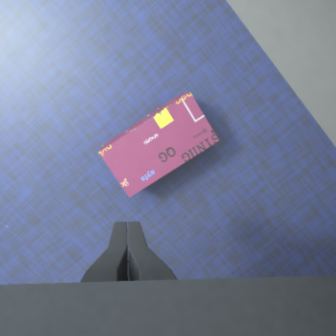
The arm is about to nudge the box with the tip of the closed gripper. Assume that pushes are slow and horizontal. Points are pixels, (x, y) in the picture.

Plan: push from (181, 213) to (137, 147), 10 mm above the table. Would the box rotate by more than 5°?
Yes.
